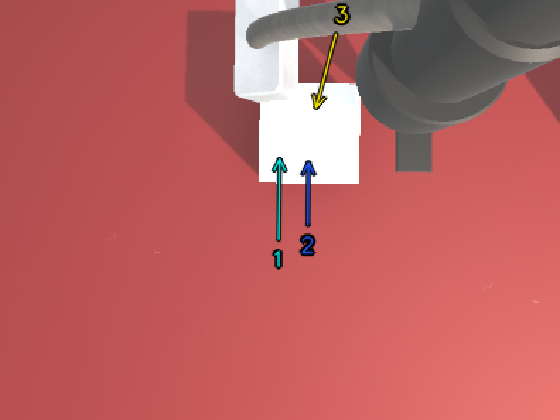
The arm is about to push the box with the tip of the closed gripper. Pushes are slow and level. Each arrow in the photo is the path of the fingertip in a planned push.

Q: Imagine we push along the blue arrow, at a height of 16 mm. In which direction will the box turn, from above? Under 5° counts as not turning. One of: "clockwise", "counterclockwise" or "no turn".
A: no turn
